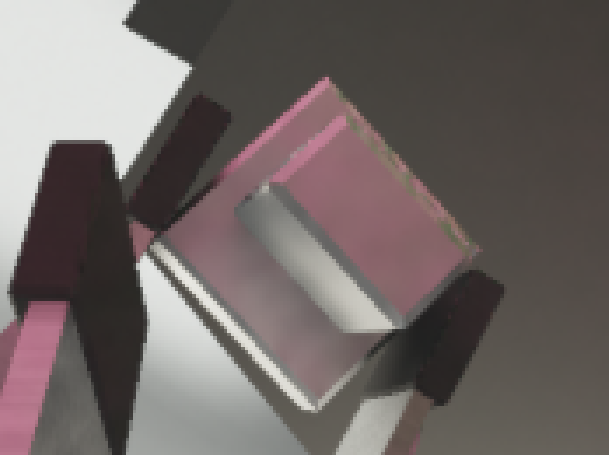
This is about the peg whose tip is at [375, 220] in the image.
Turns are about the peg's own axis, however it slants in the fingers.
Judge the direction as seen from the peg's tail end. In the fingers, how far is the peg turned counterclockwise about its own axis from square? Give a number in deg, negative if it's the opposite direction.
16.0
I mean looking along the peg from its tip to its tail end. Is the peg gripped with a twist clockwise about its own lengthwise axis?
Yes
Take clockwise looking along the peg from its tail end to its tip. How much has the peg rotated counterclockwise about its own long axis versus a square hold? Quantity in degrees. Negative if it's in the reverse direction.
16.0
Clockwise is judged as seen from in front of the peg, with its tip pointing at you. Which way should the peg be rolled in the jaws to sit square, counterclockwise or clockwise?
Counterclockwise
